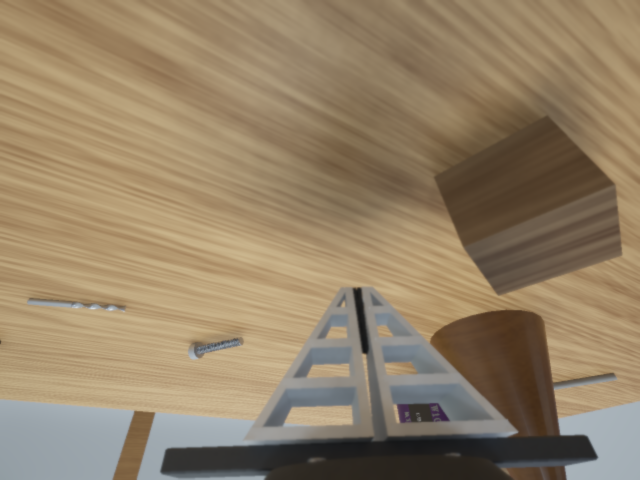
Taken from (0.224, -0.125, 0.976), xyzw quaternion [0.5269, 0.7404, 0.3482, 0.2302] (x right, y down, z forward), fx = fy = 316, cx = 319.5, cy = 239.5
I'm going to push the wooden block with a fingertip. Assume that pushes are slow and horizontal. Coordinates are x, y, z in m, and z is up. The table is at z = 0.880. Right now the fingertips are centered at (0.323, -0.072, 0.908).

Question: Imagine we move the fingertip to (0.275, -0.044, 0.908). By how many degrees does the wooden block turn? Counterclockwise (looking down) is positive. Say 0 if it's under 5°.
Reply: -23

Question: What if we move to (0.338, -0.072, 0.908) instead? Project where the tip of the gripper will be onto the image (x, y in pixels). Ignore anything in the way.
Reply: (342, 307)

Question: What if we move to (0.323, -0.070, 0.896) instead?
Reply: (357, 266)

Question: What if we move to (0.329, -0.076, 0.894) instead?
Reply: (339, 270)

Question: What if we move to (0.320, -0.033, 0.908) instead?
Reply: (440, 300)

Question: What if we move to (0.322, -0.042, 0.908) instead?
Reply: (419, 299)

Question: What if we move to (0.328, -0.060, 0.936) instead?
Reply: (387, 367)
